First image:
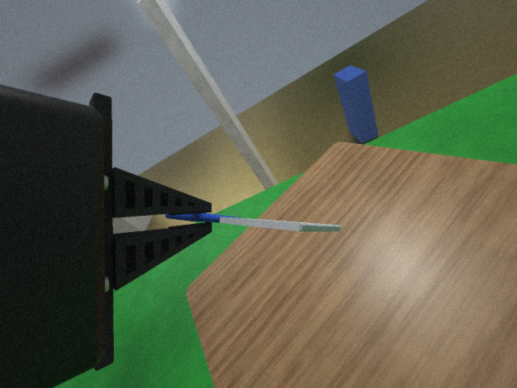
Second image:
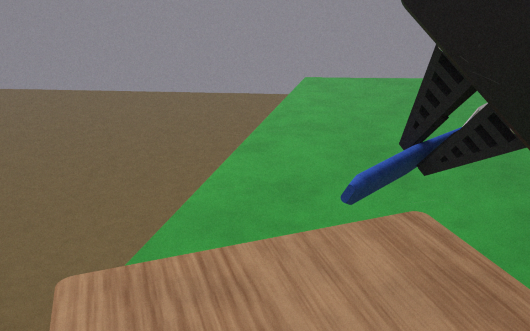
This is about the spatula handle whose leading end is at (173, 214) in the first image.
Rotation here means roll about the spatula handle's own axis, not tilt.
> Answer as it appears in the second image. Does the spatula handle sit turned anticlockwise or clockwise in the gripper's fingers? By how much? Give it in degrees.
Anticlockwise, 8°

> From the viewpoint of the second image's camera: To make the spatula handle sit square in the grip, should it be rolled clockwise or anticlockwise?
Clockwise

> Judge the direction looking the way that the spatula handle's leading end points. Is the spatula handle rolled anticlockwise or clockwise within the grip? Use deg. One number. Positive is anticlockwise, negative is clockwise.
-8

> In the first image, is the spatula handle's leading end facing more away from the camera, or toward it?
Away

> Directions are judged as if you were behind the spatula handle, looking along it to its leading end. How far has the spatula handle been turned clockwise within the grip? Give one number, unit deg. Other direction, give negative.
+8
